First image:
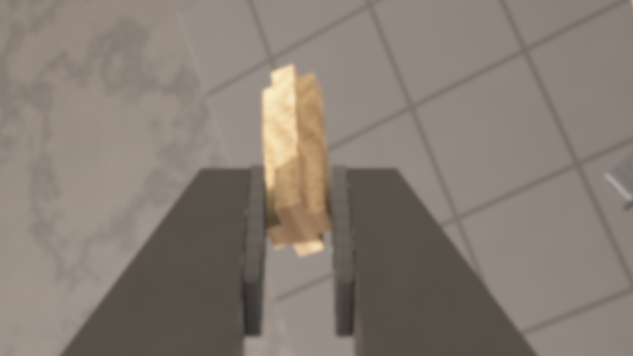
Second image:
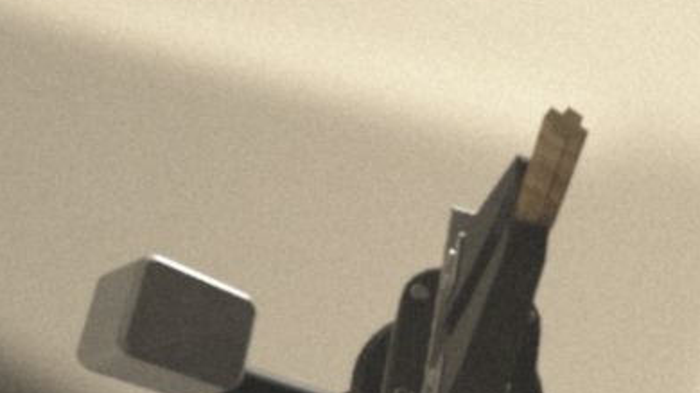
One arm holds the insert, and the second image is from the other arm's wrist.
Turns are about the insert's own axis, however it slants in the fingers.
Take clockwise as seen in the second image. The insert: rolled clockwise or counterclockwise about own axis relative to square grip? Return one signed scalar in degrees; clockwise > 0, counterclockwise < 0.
22.4
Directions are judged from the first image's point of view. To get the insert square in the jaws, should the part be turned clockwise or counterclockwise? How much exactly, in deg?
clockwise, 22.4°
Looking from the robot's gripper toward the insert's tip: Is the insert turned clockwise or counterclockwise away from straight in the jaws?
counterclockwise
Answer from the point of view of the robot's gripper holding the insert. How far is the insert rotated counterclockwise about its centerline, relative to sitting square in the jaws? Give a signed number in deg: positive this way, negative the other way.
22.4
